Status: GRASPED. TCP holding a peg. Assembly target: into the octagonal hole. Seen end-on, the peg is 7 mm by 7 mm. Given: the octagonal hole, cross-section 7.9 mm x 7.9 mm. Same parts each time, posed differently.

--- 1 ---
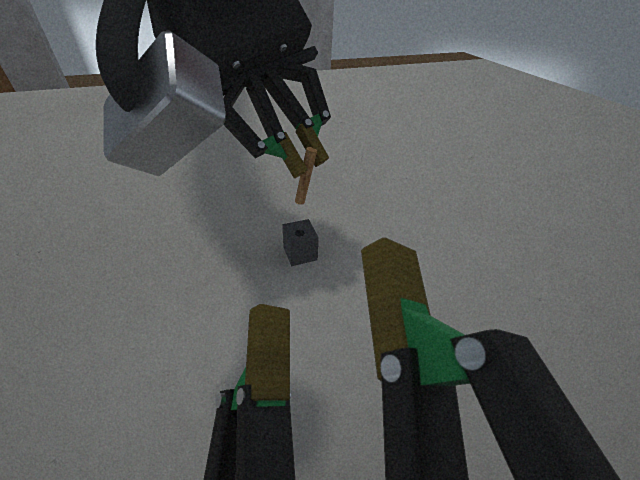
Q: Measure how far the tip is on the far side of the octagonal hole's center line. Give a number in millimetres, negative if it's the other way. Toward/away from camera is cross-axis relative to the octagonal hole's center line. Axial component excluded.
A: 2.7

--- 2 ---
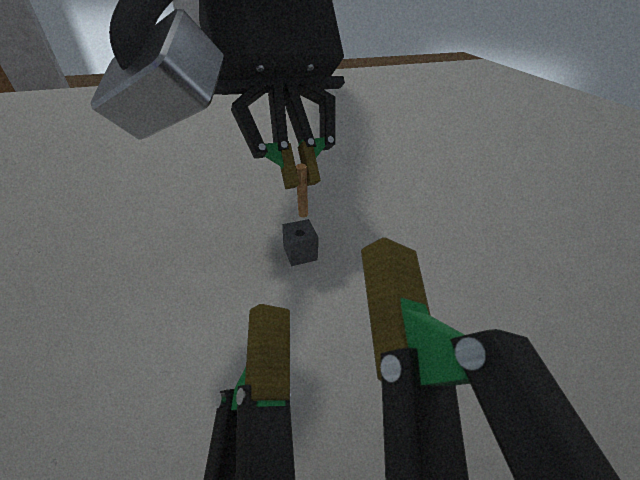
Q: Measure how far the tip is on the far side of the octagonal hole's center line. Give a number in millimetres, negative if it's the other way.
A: 0.6
